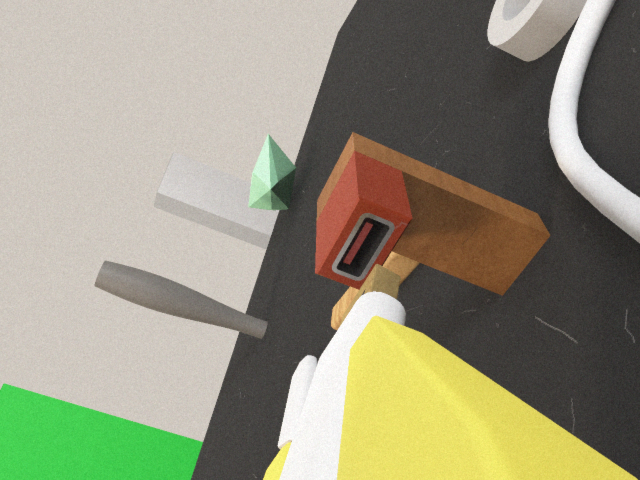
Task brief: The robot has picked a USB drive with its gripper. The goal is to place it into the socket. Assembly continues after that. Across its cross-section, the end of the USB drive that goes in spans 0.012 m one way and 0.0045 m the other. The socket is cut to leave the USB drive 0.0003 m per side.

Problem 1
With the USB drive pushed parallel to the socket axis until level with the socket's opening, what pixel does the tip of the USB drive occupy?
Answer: [366, 249]
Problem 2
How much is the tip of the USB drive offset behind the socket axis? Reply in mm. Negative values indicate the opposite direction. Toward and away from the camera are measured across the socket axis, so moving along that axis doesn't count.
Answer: 0
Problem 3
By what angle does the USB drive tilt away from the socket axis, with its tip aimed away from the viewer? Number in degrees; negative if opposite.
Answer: 7
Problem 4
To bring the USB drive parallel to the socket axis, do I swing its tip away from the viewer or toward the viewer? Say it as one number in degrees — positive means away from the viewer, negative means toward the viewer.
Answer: -7
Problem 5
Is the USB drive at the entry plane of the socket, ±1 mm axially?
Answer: no
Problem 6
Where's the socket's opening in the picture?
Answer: [362, 247]
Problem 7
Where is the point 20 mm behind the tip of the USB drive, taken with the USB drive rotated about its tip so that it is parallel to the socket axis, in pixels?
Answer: [380, 387]
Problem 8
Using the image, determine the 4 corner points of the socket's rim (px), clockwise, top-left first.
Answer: [365, 216], [390, 226], [359, 277], [335, 268]
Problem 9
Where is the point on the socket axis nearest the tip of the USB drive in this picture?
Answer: [366, 294]
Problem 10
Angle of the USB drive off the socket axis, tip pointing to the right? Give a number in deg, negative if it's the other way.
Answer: 10
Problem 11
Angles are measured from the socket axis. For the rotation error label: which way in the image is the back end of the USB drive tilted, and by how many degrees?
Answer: Left, 10°
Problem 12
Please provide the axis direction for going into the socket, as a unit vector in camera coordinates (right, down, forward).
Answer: [0.01, -0.55, 0.84]
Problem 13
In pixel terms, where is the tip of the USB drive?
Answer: [371, 296]
